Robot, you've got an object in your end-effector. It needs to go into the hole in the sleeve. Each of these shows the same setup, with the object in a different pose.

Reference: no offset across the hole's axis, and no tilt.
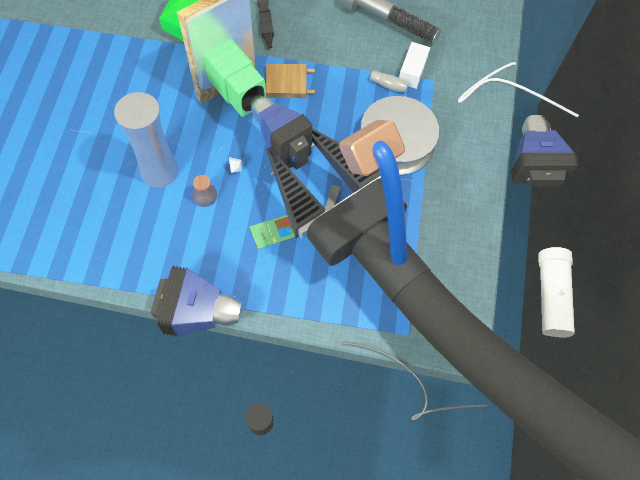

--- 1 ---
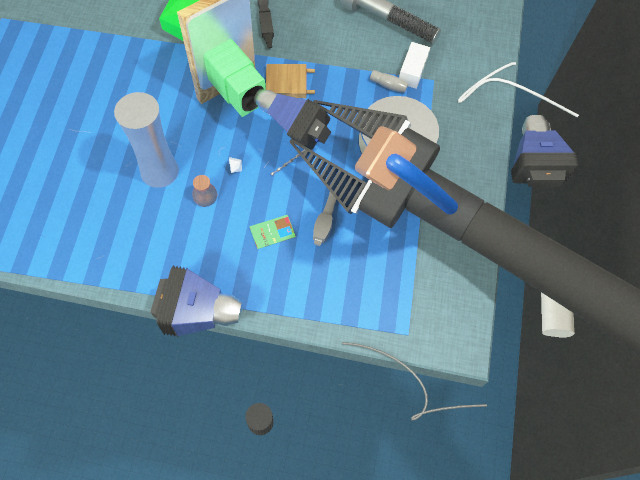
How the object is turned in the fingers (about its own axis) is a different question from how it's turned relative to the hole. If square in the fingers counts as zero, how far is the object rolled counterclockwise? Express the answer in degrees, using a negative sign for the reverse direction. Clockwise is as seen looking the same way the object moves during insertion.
0

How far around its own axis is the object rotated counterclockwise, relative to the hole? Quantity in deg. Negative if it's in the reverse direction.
26

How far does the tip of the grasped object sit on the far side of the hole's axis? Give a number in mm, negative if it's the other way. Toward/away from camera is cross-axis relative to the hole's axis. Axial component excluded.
-1.3
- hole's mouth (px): (253, 98)
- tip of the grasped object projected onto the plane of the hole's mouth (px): (257, 94)

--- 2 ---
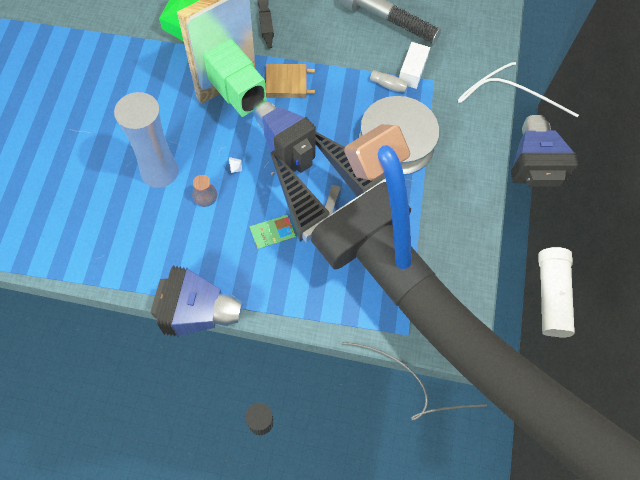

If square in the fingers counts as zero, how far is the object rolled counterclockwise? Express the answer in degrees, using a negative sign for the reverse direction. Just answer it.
0

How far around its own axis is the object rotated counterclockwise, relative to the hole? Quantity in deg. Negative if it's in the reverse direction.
0

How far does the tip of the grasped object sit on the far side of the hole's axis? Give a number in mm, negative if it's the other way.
2.0
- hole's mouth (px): (253, 98)
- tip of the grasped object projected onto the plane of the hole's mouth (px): (253, 100)

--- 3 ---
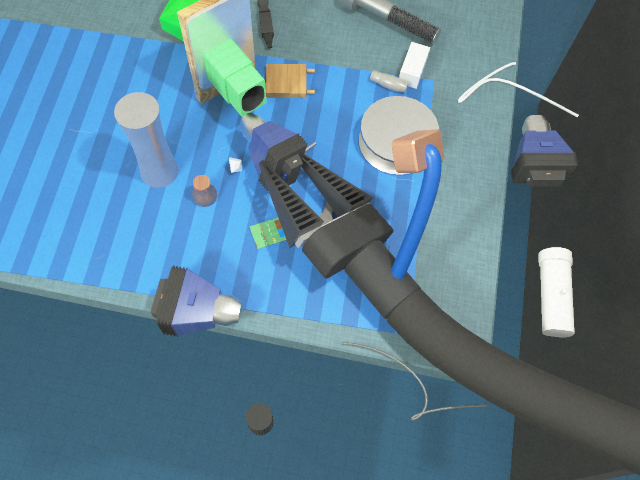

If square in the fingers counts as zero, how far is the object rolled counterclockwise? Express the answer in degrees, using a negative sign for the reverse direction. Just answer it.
12

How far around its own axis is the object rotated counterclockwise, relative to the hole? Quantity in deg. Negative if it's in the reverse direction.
-14

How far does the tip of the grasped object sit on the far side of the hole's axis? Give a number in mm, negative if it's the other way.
7.5
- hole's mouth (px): (253, 98)
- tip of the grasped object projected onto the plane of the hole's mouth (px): (241, 113)

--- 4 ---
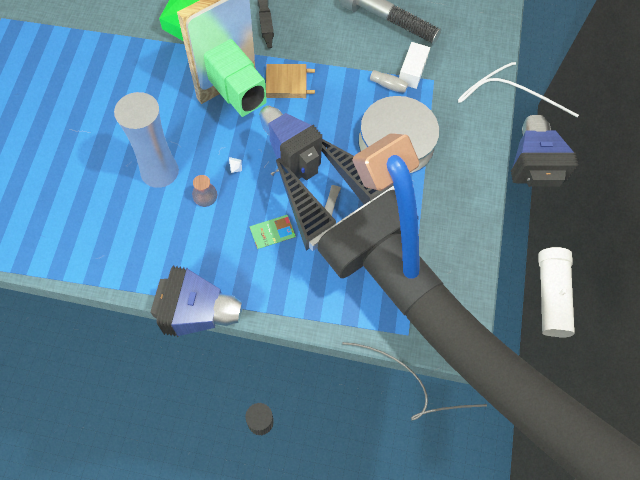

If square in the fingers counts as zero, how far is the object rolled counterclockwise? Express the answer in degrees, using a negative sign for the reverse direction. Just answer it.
0

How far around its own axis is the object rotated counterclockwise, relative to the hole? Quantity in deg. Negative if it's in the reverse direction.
0

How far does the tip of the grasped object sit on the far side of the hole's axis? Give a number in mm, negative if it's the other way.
-1.3
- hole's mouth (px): (253, 98)
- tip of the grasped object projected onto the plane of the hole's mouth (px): (252, 97)

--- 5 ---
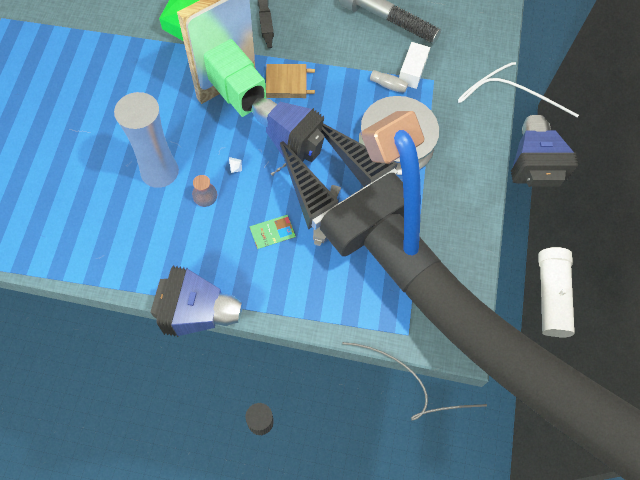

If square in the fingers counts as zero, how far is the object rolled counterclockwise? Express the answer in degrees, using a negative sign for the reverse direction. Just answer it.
-1

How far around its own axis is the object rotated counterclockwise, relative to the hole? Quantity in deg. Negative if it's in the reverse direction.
-3

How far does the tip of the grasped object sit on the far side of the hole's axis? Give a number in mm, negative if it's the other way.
5.2
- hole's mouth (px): (253, 98)
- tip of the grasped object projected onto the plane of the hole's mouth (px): (253, 101)

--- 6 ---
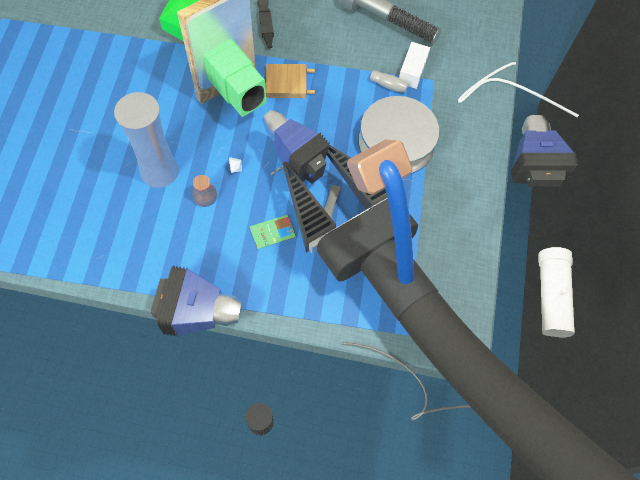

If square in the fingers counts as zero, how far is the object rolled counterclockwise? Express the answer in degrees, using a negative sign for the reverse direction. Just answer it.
-1

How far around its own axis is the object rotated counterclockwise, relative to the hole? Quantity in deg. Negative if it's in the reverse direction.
1

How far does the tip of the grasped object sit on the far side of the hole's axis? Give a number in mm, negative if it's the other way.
5.7
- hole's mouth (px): (253, 98)
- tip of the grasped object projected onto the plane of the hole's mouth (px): (254, 101)

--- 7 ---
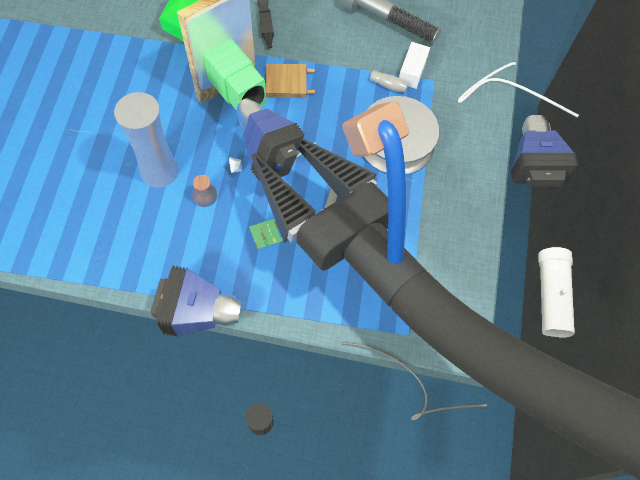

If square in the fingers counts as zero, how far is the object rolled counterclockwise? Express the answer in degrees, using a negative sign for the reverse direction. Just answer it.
-8

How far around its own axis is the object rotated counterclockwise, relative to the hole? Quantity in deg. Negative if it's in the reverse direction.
-17

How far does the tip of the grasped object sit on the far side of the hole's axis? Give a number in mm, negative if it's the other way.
-18.4
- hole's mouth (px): (253, 98)
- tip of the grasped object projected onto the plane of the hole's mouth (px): (237, 98)
